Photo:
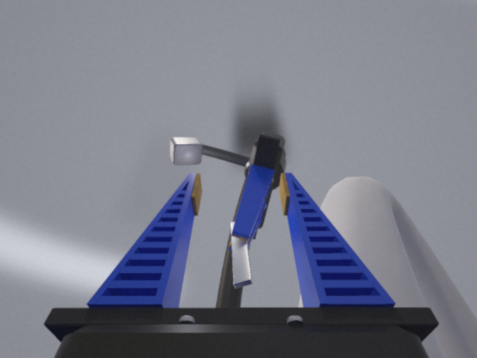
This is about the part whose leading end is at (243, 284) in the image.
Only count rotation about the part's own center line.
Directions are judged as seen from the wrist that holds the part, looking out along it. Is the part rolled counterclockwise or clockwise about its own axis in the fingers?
Clockwise
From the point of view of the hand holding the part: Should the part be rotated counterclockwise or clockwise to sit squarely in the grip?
Counterclockwise
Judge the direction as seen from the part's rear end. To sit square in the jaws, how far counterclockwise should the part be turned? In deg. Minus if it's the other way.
27
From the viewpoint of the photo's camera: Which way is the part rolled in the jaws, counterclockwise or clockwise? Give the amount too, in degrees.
27° counterclockwise
